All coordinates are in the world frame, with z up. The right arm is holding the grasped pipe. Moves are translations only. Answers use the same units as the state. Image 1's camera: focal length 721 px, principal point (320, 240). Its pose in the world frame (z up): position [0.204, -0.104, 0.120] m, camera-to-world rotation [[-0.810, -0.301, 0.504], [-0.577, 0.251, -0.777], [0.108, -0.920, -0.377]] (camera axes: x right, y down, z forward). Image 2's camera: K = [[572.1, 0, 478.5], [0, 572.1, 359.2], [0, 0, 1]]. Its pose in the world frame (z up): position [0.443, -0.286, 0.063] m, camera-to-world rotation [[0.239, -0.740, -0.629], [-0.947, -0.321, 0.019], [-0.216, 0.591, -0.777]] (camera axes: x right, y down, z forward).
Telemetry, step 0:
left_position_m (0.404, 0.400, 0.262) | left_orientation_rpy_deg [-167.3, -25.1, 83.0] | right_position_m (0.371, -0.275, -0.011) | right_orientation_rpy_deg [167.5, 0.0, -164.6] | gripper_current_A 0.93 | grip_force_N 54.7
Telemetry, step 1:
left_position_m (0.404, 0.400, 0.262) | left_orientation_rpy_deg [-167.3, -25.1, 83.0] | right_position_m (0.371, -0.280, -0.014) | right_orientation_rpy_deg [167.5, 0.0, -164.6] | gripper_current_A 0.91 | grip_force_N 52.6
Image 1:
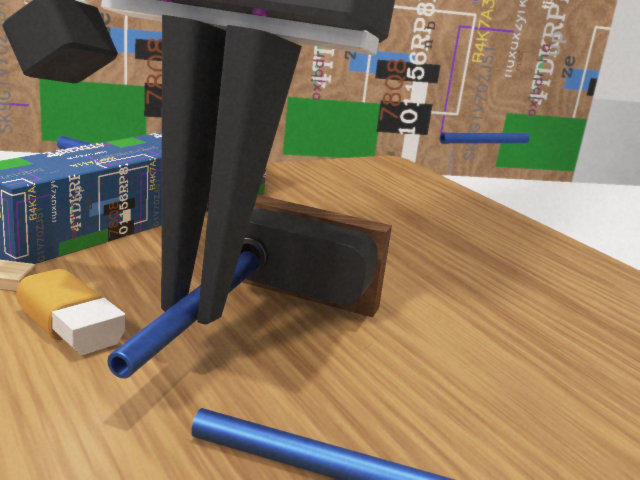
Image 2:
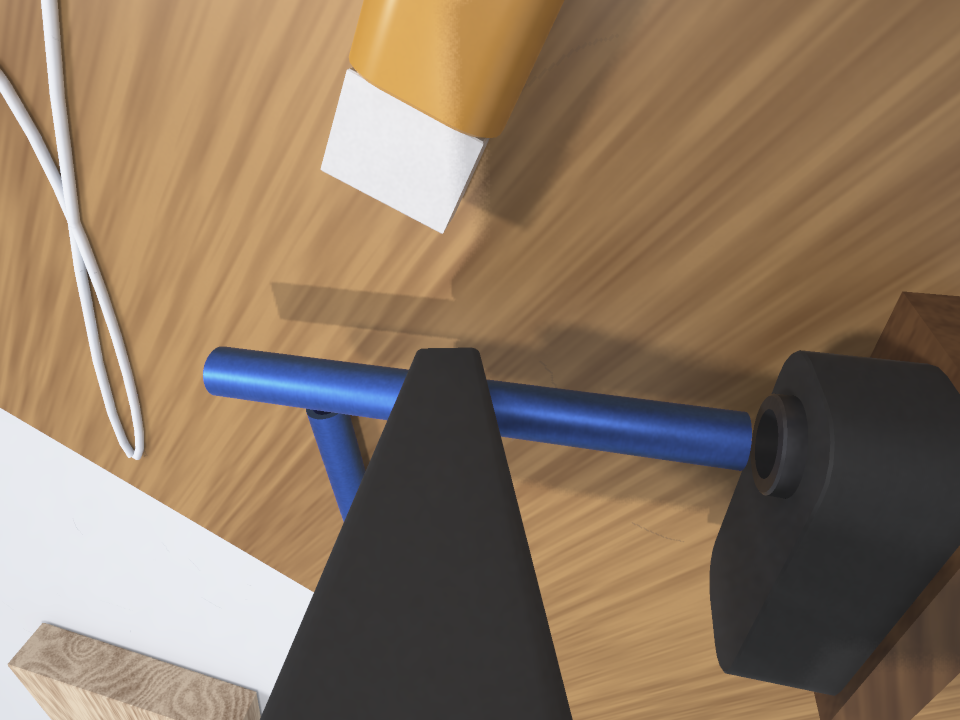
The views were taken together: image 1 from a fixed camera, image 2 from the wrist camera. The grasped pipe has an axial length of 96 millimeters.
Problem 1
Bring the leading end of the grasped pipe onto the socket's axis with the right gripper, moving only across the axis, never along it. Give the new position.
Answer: (0.373, -0.280, -0.012)
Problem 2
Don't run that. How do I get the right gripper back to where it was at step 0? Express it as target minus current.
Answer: (0.000, 0.005, 0.003)
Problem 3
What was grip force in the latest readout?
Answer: 52.6 N
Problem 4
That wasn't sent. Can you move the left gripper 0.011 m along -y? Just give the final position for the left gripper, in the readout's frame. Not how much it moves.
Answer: (0.404, 0.389, 0.262)
